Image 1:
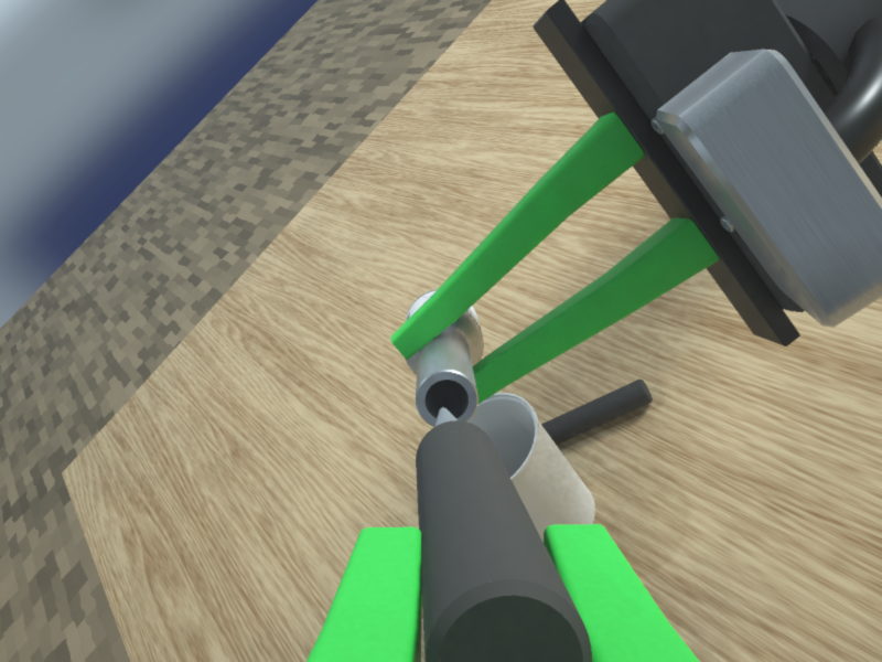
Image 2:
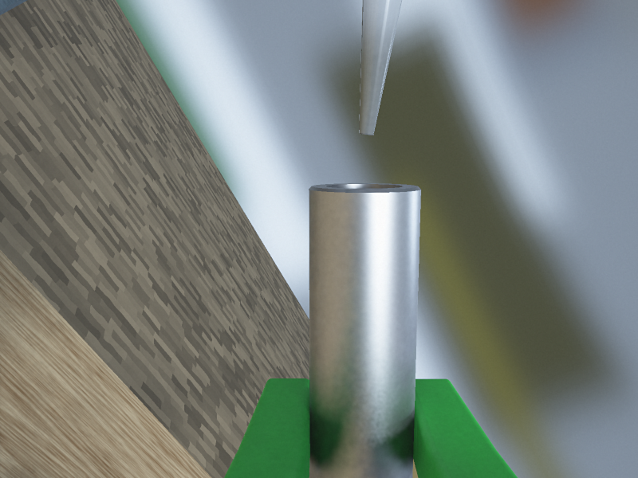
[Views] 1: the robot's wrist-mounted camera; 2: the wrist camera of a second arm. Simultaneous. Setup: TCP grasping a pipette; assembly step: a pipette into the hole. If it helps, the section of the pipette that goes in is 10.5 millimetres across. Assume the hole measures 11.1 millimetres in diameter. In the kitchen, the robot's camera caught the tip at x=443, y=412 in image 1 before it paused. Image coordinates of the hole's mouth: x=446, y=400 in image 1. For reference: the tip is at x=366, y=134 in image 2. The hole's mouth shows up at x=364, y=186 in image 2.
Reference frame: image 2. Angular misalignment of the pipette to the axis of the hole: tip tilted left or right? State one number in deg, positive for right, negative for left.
-6

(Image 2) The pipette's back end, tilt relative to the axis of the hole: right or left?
Right

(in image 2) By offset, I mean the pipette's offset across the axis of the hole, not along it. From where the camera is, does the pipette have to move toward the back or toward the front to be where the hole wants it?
front

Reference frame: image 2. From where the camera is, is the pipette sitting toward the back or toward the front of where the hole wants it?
back

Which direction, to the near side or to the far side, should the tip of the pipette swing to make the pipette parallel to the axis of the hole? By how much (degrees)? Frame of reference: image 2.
Near side, 6 deg

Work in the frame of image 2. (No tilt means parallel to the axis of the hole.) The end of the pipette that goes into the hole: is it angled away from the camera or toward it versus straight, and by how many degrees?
Away from the camera, 6°
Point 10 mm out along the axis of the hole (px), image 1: x=447, y=413
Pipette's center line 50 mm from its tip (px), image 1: x=457, y=464
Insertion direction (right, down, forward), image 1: [0.00, -0.23, 0.97]
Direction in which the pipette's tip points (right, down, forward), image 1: [-0.04, -0.08, 1.00]
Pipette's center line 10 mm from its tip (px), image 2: x=374, y=61
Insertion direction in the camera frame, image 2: [0.00, 0.99, 0.16]
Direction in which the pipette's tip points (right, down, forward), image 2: [-0.09, 0.96, 0.28]
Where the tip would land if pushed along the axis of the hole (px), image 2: x=365, y=185
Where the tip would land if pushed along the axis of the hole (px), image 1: x=442, y=402
